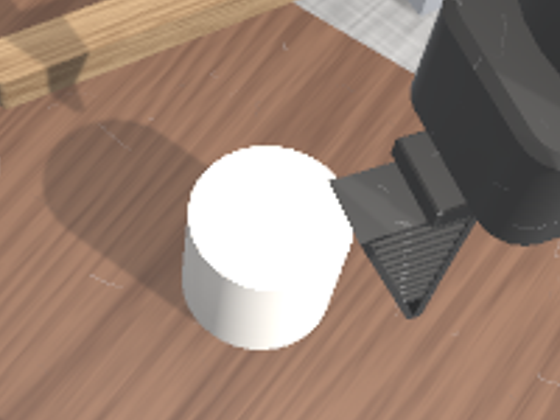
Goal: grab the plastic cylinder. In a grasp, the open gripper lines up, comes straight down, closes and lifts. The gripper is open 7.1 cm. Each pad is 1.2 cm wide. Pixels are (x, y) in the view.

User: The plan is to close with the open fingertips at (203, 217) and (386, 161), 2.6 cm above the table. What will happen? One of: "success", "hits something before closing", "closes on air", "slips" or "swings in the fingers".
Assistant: hits something before closing
